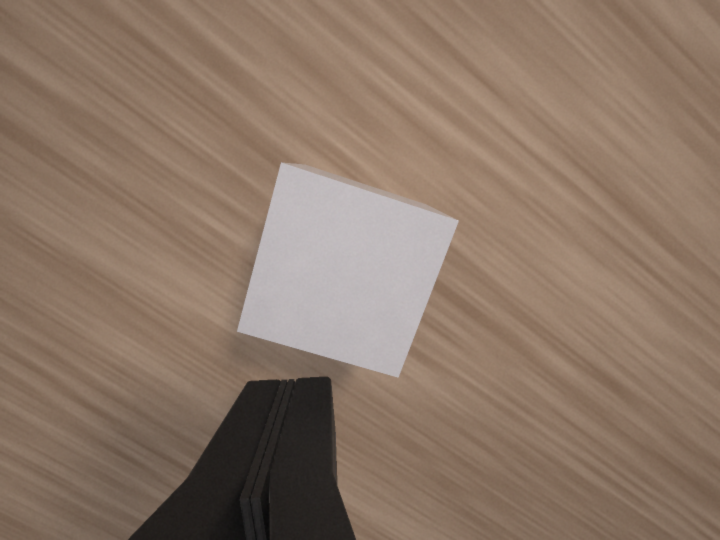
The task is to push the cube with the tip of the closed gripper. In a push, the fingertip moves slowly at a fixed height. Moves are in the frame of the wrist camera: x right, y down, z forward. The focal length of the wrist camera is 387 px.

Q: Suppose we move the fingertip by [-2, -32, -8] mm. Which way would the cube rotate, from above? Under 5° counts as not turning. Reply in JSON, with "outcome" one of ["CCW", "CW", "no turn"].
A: {"outcome": "CW"}
